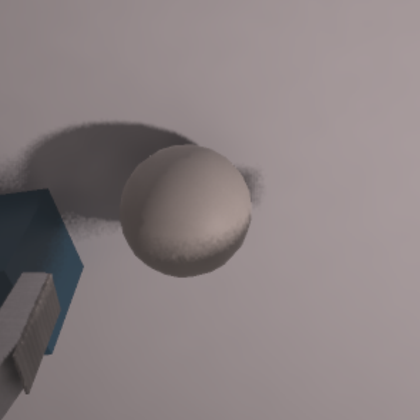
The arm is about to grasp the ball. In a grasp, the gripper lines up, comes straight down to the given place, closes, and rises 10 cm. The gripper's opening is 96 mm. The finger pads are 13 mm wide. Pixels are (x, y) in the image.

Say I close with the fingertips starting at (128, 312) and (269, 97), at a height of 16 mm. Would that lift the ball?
Yes
